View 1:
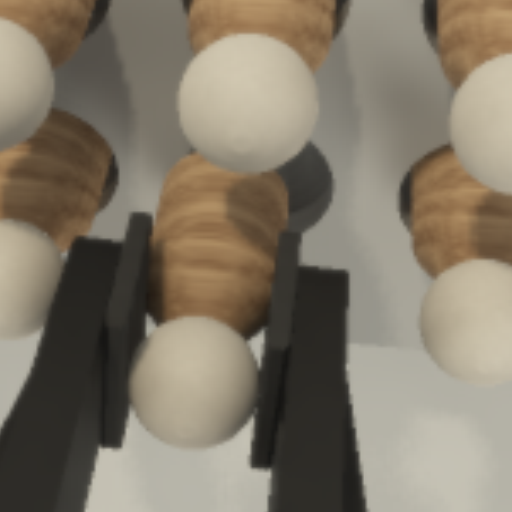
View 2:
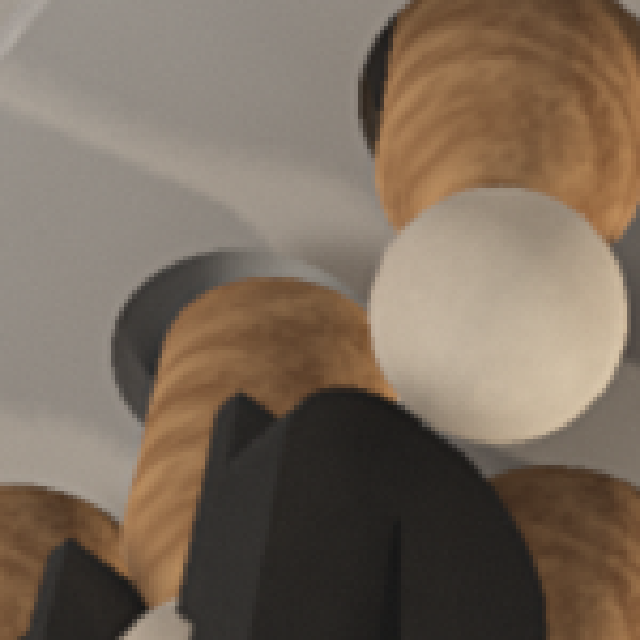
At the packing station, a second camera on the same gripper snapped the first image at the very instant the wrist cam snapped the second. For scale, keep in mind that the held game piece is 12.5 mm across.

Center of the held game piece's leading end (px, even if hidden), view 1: (225,196)
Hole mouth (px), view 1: (256,184)
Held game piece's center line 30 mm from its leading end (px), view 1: (187,421)
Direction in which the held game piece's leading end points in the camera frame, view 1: [0.14, -0.63, 0.76]
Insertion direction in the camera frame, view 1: [0.14, -0.63, 0.76]
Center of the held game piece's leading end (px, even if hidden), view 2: (281,368)
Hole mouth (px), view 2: (250,365)
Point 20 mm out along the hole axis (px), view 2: (201,619)
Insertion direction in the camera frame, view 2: [0.14, -0.63, 0.76]
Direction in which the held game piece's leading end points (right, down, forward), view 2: [0.14, -0.63, 0.76]
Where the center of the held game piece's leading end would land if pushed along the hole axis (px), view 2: (286,336)
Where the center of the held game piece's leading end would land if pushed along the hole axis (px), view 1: (228,179)

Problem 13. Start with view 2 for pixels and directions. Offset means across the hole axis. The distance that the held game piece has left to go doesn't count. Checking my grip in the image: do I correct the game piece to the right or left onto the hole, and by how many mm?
Left, 1.6 mm

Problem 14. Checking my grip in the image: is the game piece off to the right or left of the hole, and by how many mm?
Right, 1.6 mm

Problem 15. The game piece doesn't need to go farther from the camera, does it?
Yes, it does.
